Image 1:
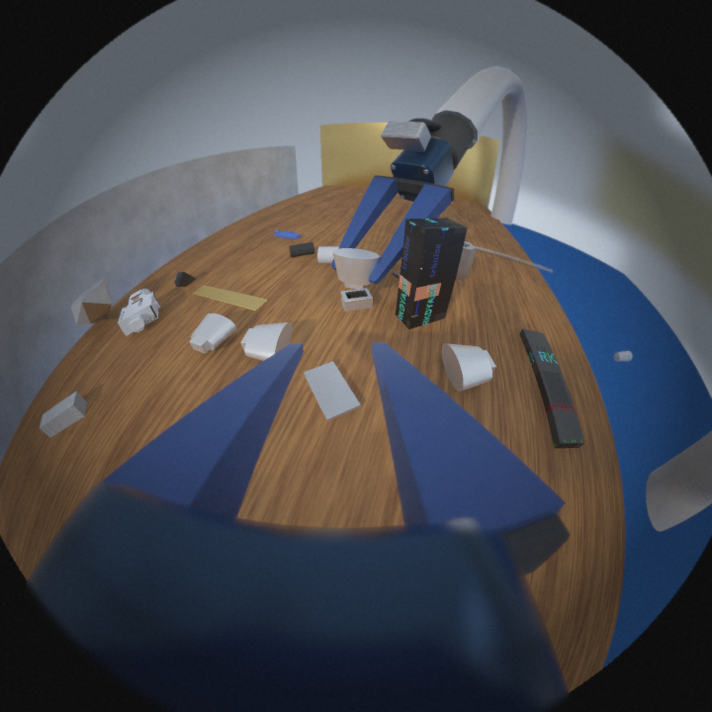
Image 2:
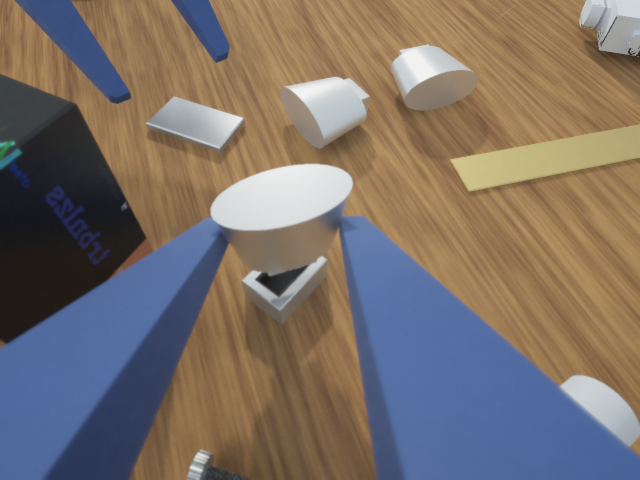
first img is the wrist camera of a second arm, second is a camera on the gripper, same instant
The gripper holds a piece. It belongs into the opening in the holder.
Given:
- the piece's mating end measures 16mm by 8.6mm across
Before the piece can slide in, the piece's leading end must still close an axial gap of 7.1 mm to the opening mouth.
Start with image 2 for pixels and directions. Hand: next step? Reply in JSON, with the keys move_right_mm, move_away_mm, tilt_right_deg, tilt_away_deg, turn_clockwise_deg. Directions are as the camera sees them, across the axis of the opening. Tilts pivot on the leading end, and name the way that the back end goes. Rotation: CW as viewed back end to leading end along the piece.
{"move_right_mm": -1.8, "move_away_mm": 0.6, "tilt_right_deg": 0, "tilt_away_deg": 0, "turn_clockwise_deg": -32}

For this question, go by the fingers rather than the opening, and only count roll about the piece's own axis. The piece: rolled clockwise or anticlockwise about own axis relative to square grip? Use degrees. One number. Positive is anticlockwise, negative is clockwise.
+18

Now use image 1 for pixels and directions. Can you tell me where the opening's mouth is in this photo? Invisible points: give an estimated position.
(356, 294)

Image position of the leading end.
(355, 286)

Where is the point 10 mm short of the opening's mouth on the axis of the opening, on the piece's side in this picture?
(356, 284)

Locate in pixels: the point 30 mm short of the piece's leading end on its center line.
(355, 254)

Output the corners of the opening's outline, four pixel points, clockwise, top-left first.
(346, 292), (364, 290), (367, 295), (348, 298)

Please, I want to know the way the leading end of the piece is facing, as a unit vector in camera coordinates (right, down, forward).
[-0.01, 0.69, 0.72]

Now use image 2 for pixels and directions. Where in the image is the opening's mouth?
(284, 269)

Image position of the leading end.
(289, 259)

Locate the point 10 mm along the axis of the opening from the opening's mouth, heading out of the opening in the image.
(283, 253)

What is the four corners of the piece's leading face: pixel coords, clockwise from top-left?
(263, 255), (307, 242), (316, 262), (270, 276)

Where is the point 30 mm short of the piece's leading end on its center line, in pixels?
(283, 197)

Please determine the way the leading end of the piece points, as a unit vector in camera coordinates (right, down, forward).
[0.00, 0.58, 0.82]

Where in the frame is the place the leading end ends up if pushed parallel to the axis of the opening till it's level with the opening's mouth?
(290, 270)

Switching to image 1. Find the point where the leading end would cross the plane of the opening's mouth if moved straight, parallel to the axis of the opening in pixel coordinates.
(355, 293)
